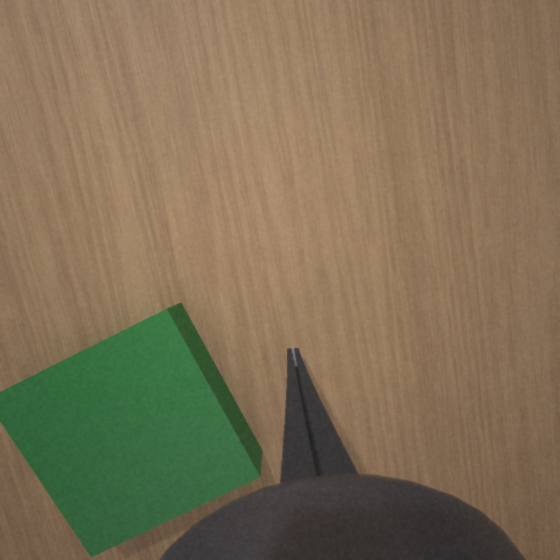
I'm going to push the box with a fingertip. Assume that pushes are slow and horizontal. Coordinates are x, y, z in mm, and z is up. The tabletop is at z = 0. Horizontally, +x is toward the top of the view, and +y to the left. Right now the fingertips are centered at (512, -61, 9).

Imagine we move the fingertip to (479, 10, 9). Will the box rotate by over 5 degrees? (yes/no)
no

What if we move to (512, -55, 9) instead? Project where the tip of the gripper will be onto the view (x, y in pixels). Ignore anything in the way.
(284, 352)

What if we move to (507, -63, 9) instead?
(295, 359)

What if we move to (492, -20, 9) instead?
(235, 380)
